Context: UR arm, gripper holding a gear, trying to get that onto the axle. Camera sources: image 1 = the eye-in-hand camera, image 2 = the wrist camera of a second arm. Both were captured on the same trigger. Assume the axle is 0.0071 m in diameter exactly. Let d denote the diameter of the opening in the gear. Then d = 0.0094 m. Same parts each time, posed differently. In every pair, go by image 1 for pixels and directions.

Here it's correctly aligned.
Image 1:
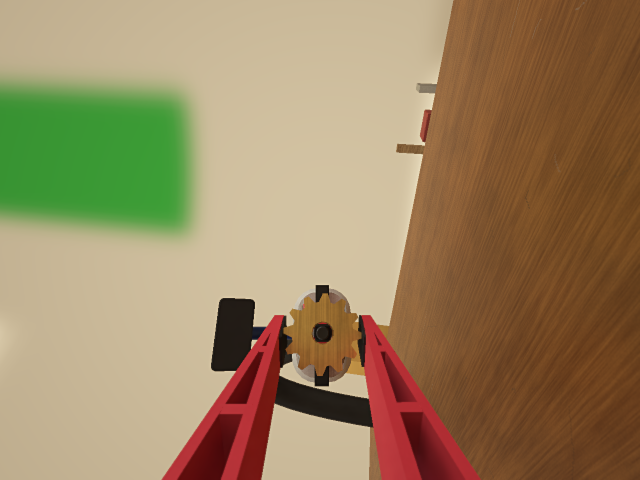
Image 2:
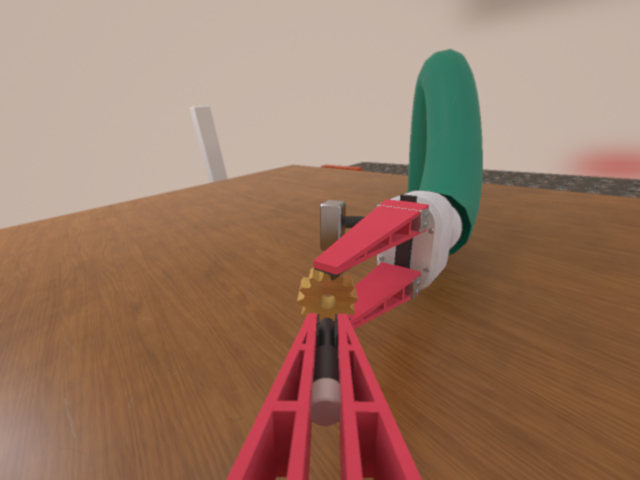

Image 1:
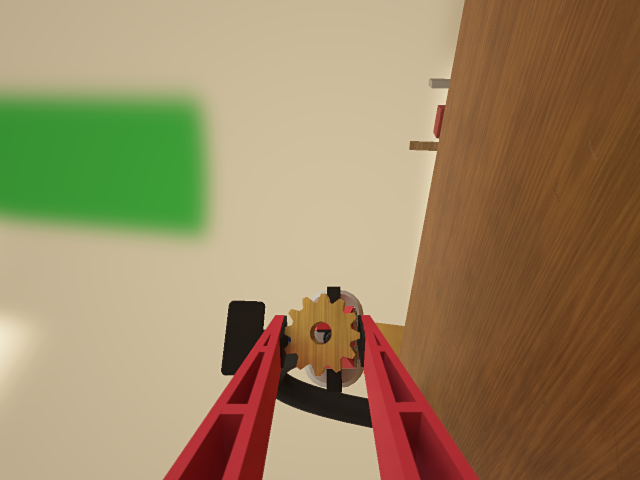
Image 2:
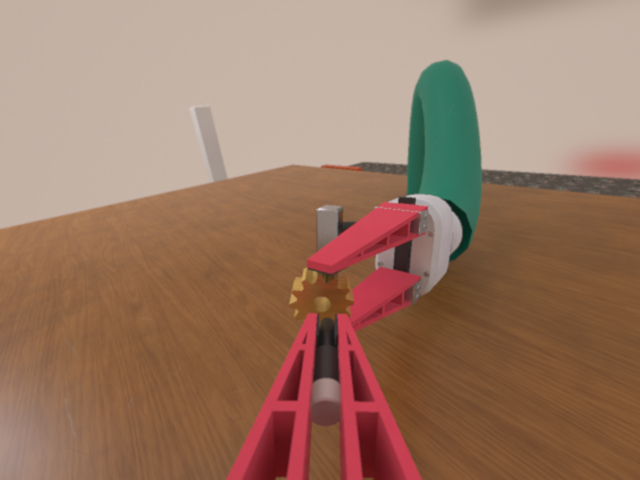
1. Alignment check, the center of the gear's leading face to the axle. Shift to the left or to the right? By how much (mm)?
right, 4 mm
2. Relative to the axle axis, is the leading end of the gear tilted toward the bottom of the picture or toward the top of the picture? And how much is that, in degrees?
0 deg
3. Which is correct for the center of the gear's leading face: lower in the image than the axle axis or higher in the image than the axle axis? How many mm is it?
higher, 3 mm
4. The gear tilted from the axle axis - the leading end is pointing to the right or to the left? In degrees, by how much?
right, 4 deg
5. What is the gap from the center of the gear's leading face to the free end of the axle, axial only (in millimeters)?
11 mm

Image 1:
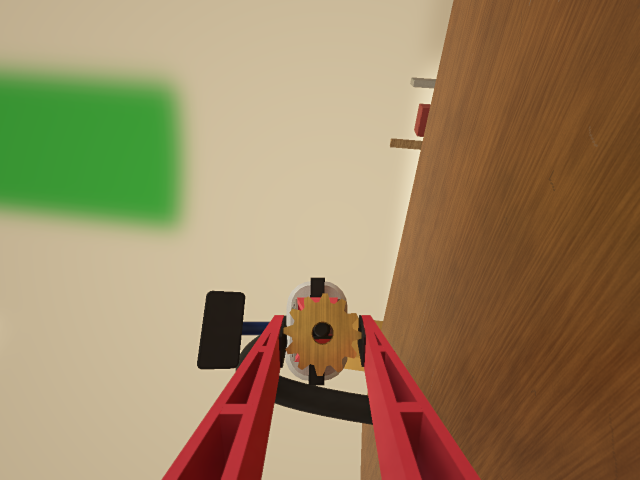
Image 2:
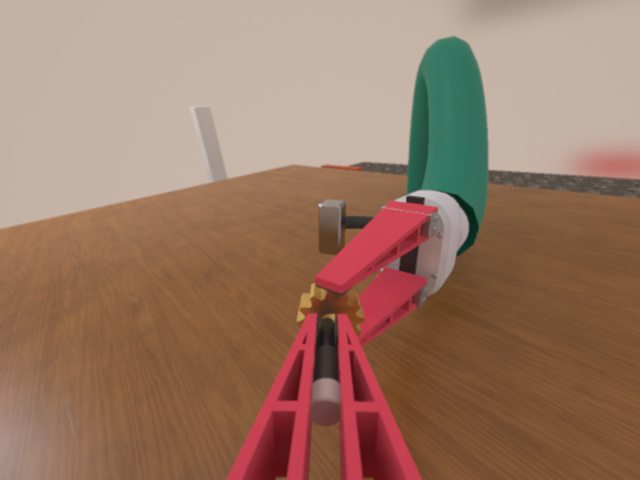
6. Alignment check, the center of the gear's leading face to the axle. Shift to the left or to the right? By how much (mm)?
left, 1 mm
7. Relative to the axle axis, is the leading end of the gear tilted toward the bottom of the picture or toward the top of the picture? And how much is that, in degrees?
down, 1 deg
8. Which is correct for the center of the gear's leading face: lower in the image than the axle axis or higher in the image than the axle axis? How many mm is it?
lower, 2 mm
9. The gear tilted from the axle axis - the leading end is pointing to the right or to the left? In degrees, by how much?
right, 2 deg
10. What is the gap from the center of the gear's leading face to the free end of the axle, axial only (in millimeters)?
2 mm

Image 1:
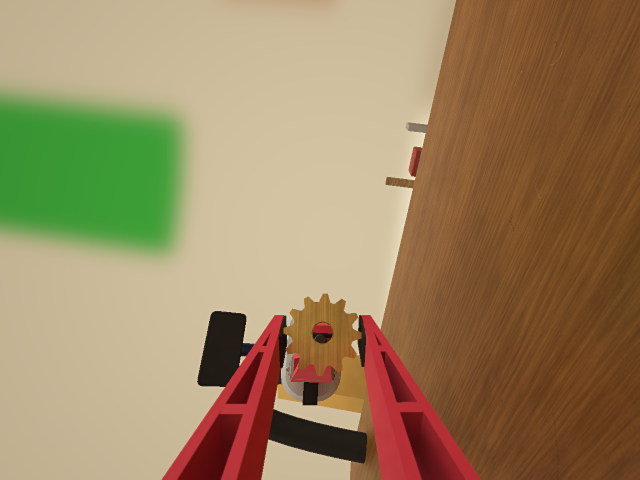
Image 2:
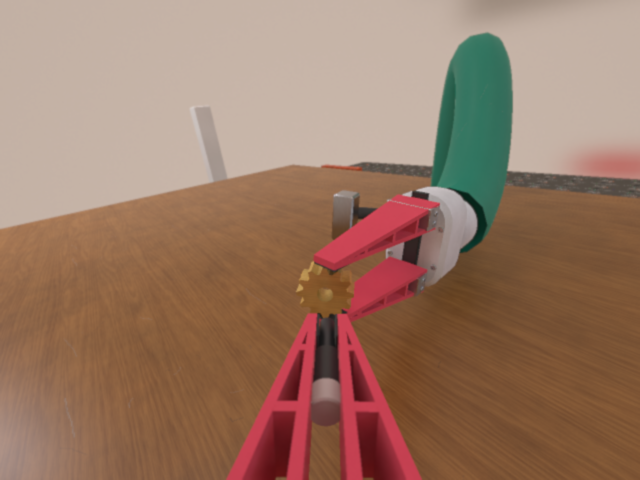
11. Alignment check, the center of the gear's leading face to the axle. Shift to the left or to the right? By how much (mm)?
0 mm
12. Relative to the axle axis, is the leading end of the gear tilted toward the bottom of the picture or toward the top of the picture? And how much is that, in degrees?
up, 5 deg
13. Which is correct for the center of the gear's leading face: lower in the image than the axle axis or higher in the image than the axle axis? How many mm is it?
higher, 2 mm
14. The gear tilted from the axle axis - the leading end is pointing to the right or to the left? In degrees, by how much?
right, 3 deg
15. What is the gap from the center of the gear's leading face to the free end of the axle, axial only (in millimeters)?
28 mm

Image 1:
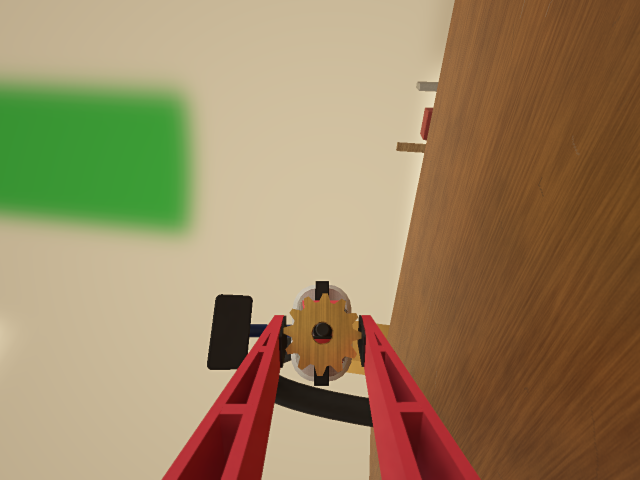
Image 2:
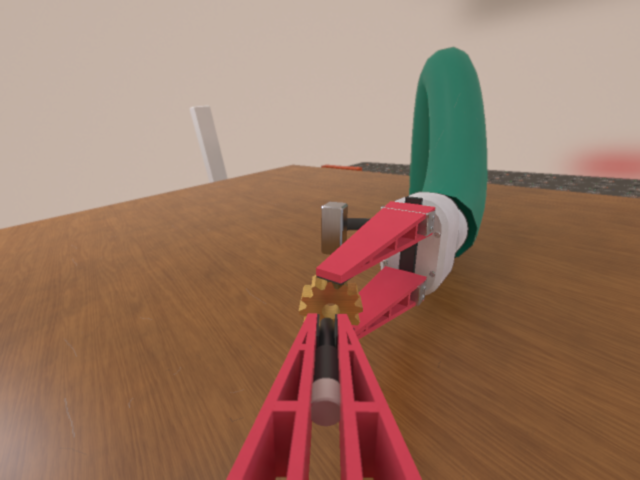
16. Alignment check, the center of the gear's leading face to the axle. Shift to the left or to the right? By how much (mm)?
0 mm
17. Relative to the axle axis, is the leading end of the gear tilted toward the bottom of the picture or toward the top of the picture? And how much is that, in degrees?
0 deg
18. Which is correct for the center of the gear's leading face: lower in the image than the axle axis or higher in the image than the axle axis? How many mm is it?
lower, 2 mm
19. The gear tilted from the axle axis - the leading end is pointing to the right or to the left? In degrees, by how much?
0 deg
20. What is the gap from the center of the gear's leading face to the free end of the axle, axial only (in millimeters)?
11 mm

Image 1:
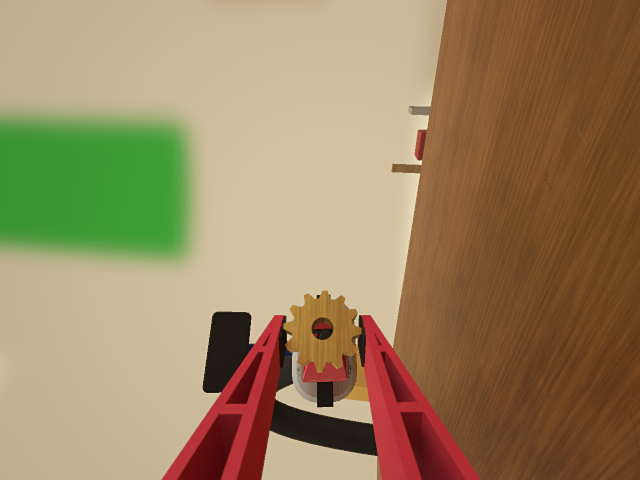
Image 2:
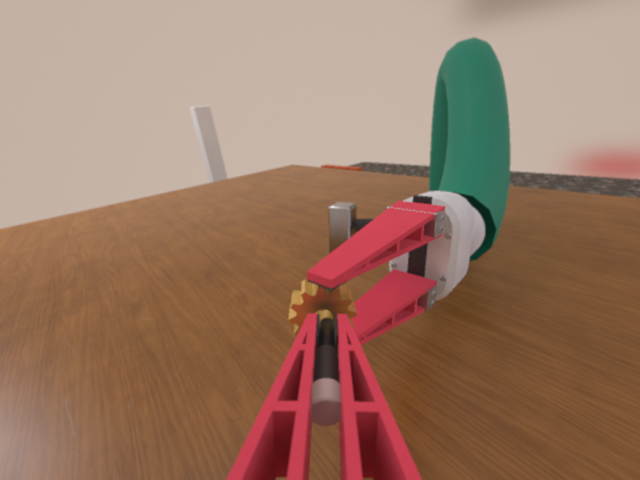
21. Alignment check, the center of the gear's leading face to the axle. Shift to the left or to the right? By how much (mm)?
right, 2 mm
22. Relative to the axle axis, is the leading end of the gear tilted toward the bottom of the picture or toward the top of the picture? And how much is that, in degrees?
down, 4 deg
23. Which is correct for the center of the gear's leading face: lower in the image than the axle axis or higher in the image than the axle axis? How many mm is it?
higher, 2 mm
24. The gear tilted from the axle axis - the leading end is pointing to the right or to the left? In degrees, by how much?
right, 1 deg
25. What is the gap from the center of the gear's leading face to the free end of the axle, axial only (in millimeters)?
2 mm
